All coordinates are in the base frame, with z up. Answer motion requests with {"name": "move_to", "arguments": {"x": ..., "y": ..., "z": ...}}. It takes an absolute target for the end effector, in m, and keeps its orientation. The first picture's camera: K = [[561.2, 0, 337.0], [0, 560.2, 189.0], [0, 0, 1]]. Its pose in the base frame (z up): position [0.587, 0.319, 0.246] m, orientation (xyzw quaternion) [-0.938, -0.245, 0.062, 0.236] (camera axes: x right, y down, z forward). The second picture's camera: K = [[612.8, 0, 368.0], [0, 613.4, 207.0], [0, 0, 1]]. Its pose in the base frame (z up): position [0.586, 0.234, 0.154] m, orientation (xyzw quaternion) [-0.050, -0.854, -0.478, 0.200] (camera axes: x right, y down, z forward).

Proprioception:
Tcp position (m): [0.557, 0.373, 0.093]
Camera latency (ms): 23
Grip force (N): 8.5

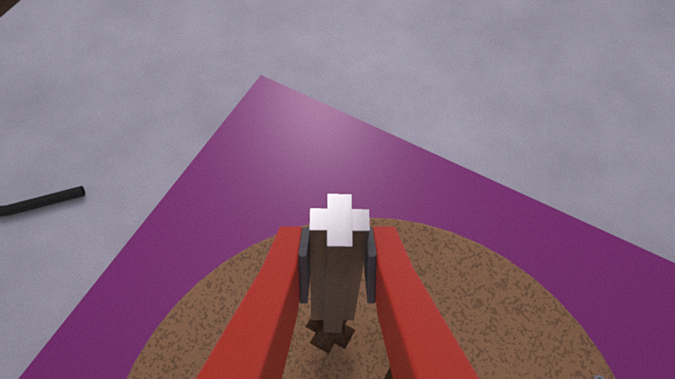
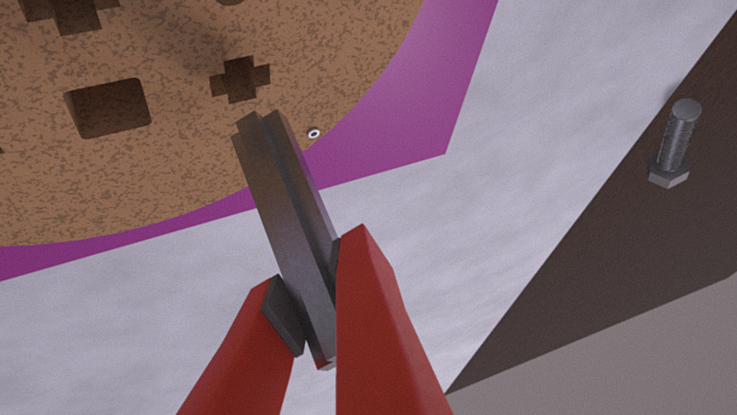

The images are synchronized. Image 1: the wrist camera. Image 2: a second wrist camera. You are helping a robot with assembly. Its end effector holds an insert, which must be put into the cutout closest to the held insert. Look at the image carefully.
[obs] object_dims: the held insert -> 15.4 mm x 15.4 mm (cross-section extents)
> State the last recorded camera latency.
23 ms
